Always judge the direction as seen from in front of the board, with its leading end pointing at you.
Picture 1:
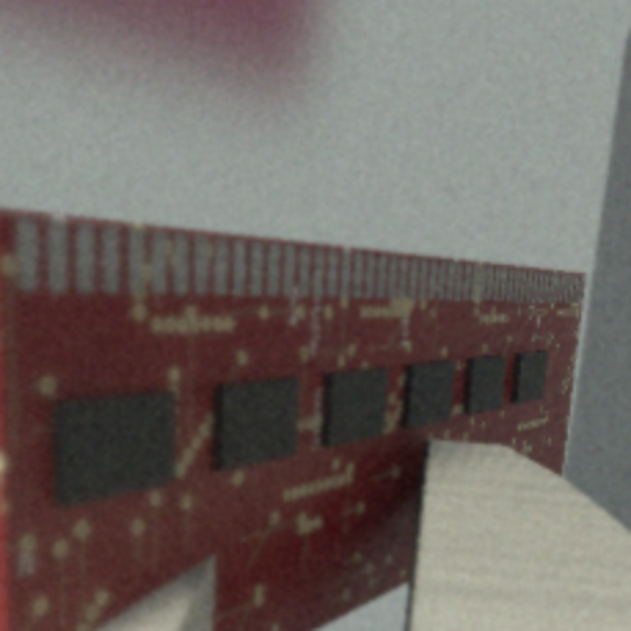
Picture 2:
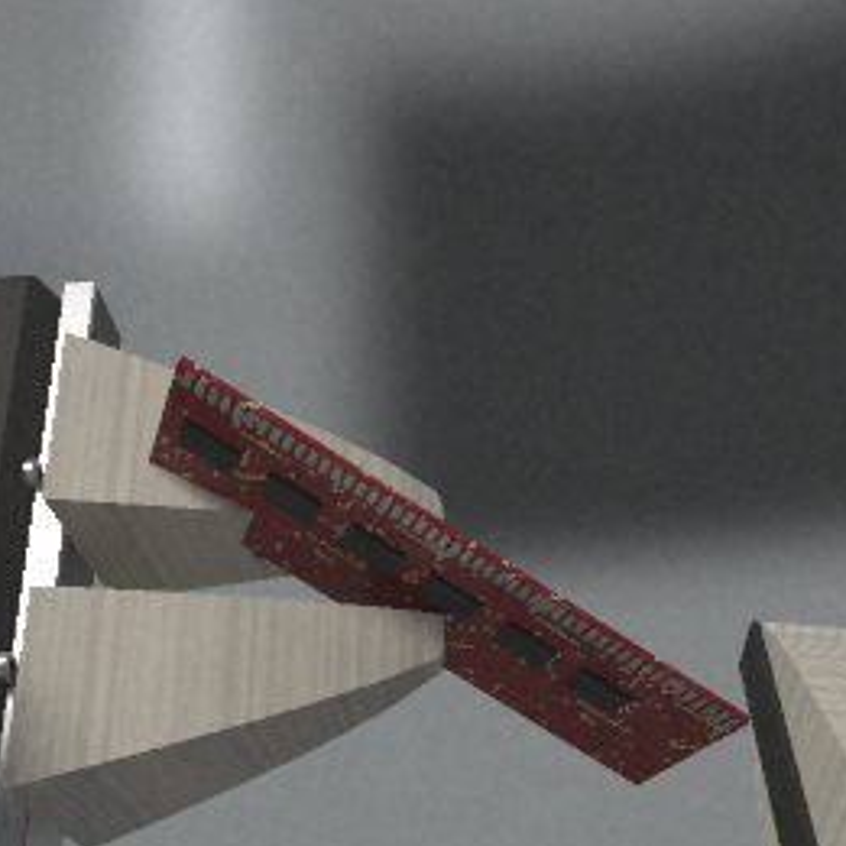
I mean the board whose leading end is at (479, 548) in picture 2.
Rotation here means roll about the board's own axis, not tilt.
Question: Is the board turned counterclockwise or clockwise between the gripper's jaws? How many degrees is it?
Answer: clockwise, 25°
